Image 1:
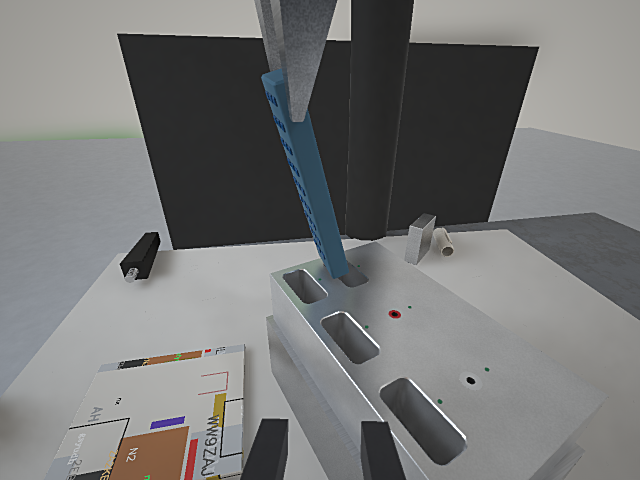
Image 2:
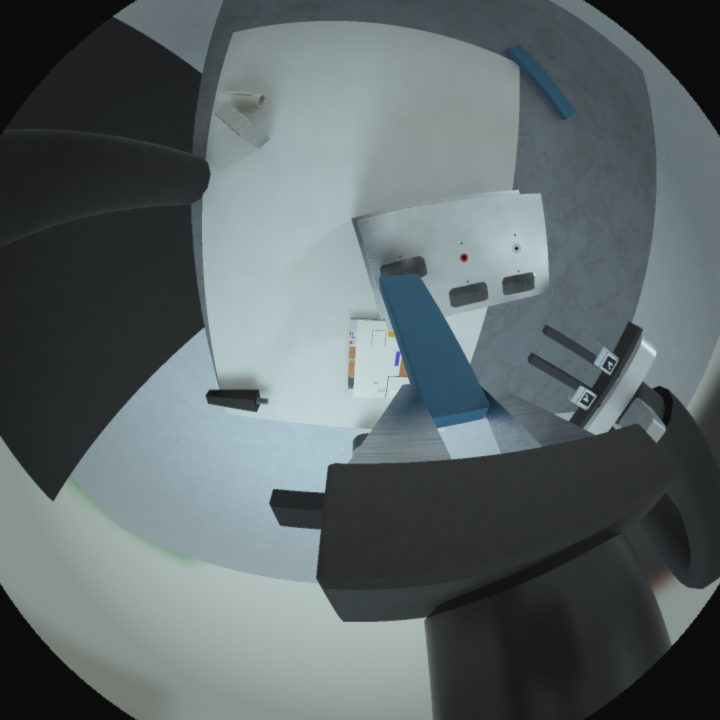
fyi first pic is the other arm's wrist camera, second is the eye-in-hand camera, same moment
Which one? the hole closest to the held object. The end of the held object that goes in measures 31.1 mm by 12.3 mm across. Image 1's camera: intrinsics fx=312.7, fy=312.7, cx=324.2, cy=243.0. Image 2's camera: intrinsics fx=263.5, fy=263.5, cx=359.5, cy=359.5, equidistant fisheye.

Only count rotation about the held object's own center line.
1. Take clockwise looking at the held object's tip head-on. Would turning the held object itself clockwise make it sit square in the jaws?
no

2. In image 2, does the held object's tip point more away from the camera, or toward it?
away

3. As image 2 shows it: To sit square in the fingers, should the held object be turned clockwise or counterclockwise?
clockwise

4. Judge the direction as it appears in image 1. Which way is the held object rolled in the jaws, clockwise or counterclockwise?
counterclockwise
